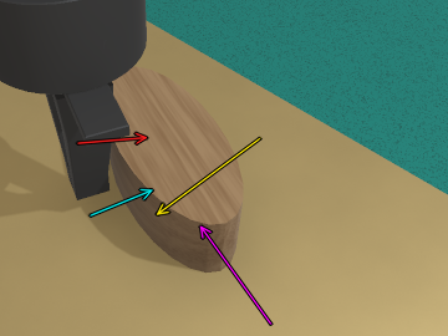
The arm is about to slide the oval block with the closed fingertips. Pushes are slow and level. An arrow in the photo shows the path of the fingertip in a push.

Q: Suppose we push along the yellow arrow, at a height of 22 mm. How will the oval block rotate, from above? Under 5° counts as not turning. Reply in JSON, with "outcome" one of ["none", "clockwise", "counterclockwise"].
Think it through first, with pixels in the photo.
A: The push goes from [259, 138] to [157, 213].
In the photo, it goes mostly left.
The center of mass is at [169, 163].
The push's line passes below the center of mass.
Pushing left, below the center of mass, turns it clockwise.
Answer: {"outcome": "clockwise"}
